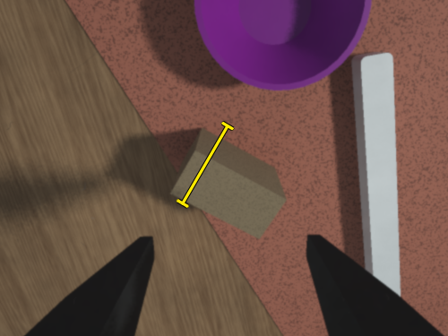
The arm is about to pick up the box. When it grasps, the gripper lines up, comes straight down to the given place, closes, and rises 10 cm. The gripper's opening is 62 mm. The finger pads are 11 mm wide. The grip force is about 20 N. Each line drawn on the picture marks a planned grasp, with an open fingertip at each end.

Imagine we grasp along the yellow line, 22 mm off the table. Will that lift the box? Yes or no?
Yes
